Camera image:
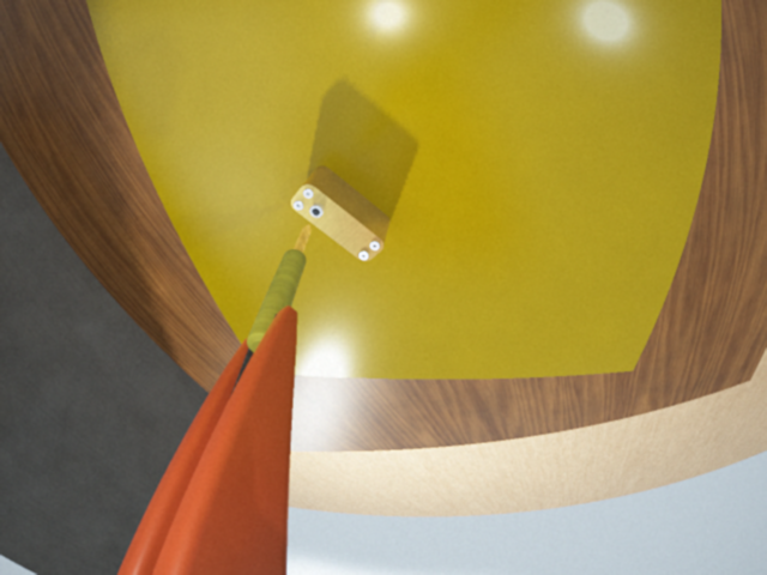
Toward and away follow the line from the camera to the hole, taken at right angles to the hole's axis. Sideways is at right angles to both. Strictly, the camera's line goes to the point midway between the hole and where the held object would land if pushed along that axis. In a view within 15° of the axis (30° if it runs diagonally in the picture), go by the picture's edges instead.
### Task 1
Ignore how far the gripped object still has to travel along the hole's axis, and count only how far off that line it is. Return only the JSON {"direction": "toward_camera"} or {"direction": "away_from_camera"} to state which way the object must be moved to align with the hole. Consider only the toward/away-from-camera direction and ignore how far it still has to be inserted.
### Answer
{"direction": "away_from_camera"}
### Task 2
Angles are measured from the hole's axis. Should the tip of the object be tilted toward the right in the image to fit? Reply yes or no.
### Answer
yes
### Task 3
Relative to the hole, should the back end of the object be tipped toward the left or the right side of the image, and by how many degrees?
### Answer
Toward the left side, 3 degrees
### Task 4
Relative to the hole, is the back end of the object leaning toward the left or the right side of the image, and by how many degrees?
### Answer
Toward the right side, 3 degrees
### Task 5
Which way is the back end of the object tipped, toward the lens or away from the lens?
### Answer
Toward the lens
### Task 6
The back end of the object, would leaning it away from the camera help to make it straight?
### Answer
Yes
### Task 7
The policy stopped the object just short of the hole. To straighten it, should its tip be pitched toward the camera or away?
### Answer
Its tip should be pitched toward the camera.
